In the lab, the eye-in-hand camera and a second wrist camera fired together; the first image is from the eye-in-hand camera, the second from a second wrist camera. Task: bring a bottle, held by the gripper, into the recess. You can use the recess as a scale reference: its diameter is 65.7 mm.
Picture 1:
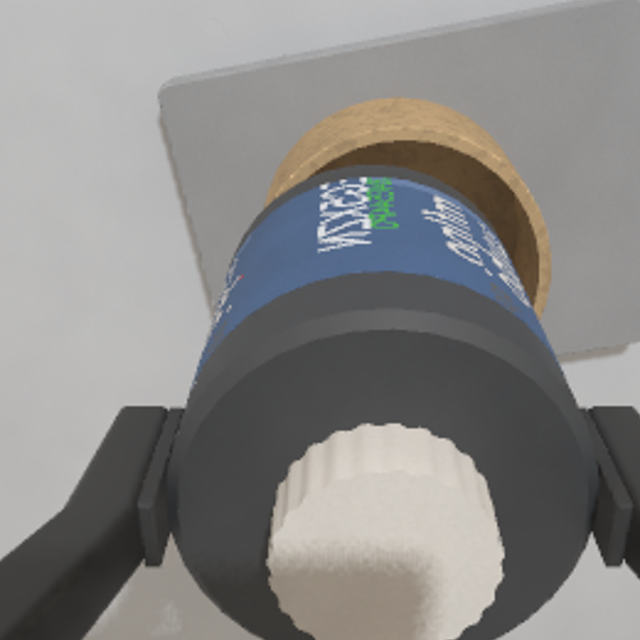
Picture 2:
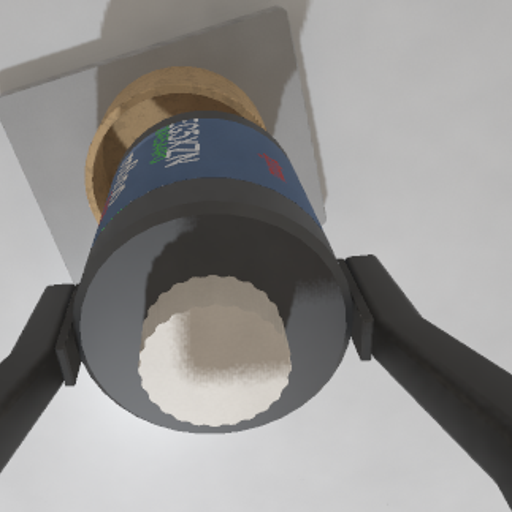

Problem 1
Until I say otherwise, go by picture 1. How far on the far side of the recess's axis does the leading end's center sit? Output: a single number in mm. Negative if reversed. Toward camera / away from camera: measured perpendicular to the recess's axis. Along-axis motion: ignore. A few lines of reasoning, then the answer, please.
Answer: Picture 1: leading end at (369, 307), recess at (400, 282)
Picture 2: leading end at (204, 203), recess at (181, 184)
Let g be the gap along the axis, d the offset away from picture 1's camera, and s the offset to the right in picture 1
s ≈ -7.8 mm
In picture 1 it looks 4.4 mm out along the axis: 0.36 g + 0.93 d + 0.05 s = 4.4
In picture 2 it looks 5.8 mm out along the axis: 0.34 g - 0.91 d + 0.25 s = 5.8
Solving: g = 18.0 mm, d = -1.8 mm
Answer: -1.8
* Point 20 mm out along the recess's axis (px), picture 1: (405, 314)
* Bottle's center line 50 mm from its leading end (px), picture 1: (376, 417)
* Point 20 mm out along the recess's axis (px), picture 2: (181, 205)
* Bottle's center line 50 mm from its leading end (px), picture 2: (208, 272)
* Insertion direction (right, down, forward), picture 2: [0.00, -0.51, 0.86]
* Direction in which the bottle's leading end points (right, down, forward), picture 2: [0.00, -0.51, 0.86]
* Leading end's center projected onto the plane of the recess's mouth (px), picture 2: (203, 184)
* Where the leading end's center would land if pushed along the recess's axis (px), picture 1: (367, 279)
